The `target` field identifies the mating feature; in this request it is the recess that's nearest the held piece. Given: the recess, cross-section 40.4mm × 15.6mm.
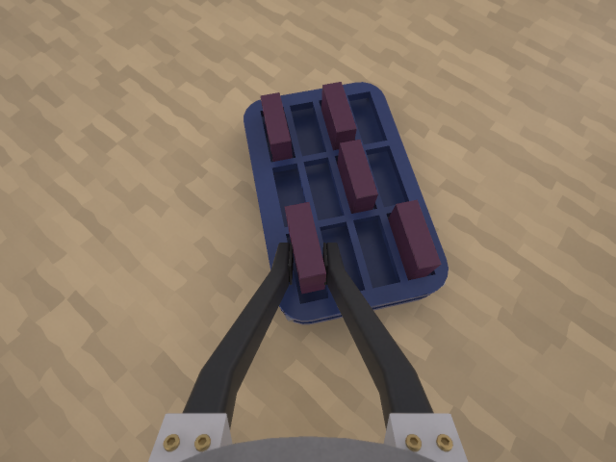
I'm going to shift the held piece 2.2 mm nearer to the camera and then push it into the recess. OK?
Yes. It's already straight, so go ahead.

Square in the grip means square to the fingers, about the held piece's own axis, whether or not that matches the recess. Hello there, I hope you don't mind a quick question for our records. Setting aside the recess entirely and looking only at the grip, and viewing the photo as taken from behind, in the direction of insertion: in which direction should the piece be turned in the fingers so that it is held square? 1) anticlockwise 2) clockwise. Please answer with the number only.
2

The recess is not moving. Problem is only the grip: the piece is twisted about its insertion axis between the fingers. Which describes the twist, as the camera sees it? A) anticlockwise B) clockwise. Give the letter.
A

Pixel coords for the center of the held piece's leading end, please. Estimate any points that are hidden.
(306, 258)

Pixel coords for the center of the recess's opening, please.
(306, 264)

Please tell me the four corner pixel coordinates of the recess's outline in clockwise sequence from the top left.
(285, 234), (312, 228), (329, 297), (300, 304)

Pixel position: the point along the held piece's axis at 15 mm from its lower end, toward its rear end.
(305, 249)

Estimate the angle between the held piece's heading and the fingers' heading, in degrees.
54

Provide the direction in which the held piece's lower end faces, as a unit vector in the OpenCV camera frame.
[0.02, 0.39, 0.92]

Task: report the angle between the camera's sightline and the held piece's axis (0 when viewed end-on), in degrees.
19

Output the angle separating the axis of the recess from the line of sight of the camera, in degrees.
16

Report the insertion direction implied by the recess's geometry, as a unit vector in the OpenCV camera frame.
[0.01, 0.37, 0.93]

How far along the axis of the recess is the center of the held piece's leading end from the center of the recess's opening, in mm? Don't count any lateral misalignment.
4.4 mm

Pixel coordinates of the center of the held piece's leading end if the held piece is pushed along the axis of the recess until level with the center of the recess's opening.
(306, 260)

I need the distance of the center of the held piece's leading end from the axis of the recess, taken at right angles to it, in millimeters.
2.2
